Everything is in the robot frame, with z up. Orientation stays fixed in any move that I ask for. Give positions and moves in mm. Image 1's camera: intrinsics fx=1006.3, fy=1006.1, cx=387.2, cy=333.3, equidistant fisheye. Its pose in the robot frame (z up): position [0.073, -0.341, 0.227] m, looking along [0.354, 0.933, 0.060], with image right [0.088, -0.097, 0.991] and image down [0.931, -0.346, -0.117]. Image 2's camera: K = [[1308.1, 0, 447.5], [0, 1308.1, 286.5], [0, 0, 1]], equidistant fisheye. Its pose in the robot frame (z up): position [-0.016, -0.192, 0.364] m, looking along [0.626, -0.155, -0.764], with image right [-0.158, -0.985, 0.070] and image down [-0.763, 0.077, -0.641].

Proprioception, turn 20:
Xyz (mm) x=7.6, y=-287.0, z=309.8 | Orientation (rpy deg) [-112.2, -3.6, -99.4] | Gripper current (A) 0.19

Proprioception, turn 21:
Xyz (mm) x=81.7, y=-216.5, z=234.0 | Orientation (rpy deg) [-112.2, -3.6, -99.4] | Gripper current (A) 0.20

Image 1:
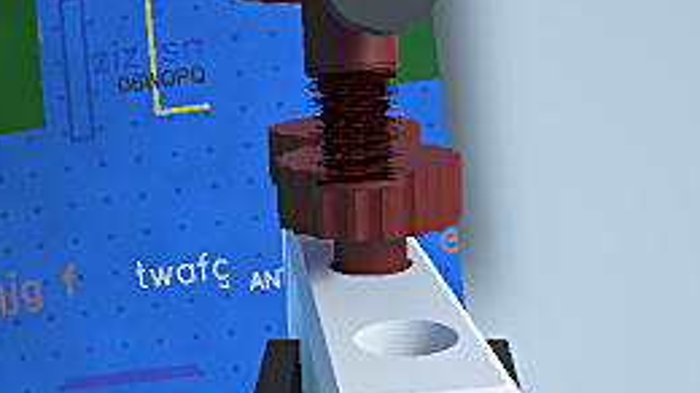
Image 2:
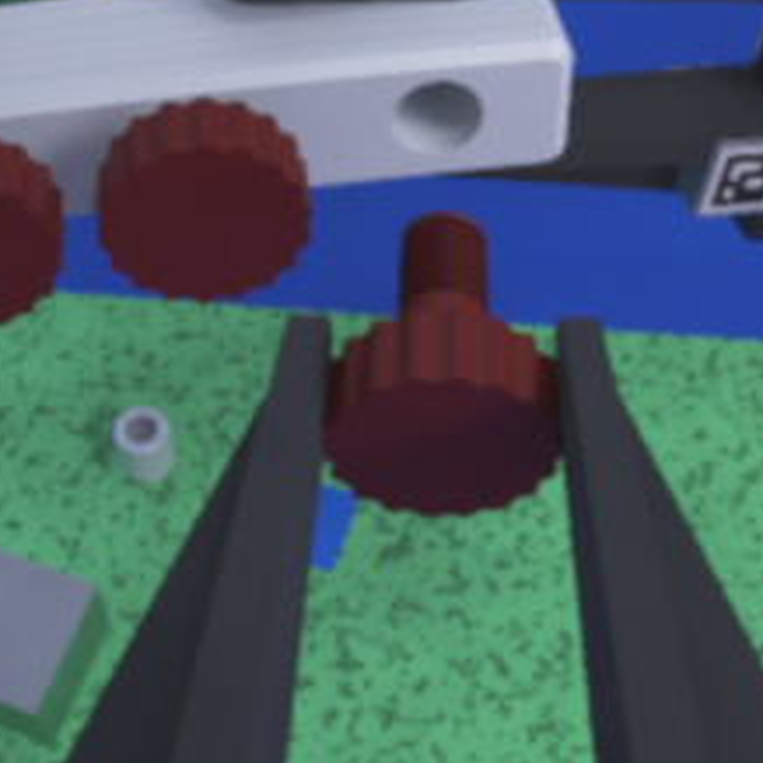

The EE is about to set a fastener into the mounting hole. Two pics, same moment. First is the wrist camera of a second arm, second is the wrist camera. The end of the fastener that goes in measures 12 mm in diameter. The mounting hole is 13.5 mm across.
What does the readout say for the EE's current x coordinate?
81.7

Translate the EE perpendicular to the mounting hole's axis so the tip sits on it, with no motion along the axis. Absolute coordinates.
x=82.1, y=-218.4, z=239.4

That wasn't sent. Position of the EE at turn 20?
x=7.6, y=-287.0, z=309.8

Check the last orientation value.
[-112.2, -3.6, -99.4]
